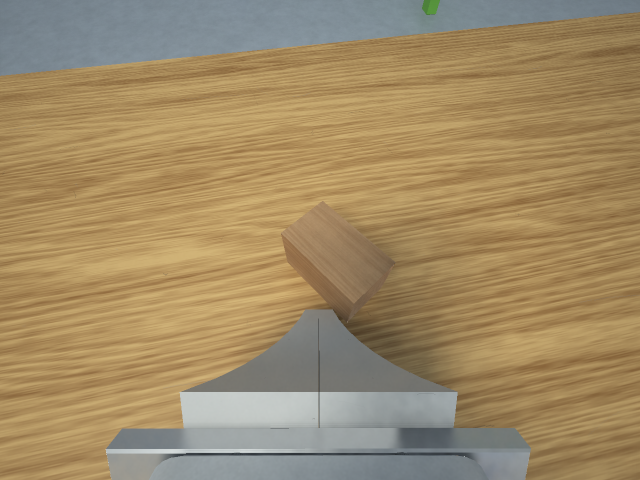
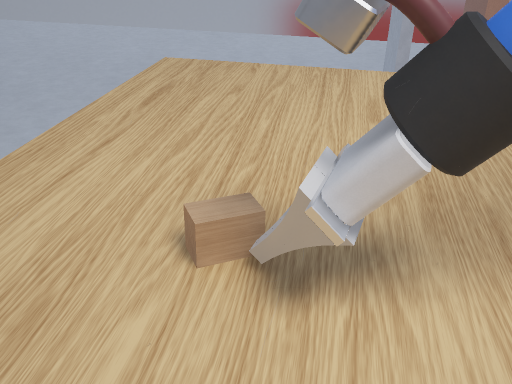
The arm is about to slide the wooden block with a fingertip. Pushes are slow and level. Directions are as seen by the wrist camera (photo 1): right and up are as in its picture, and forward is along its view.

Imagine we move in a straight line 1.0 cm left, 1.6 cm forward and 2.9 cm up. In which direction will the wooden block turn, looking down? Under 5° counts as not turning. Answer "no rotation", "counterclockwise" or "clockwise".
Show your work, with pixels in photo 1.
The push goes from (318, 319) to (301, 258).
In photo 1, it goes mostly up.
The center of mass is at (334, 262). Projected to the push's height, it's at (334, 267).
The push's line passes left of the center of mass.
Pushing up, left of the center of mass, turns it clockwise.
Answer: clockwise

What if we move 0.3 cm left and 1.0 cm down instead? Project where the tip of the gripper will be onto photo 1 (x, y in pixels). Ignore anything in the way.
(313, 339)

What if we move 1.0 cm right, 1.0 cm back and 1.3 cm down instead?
(339, 354)

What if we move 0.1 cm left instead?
(317, 319)

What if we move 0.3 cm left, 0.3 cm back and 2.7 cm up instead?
(312, 264)
